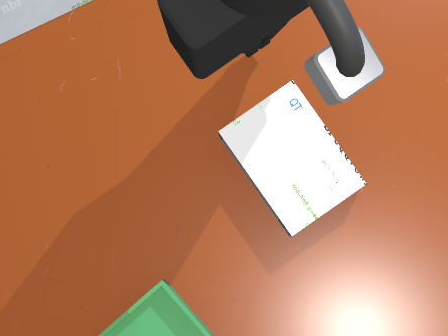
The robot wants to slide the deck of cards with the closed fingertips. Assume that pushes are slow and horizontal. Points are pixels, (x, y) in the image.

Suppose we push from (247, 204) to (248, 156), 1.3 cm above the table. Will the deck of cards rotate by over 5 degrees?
Yes.
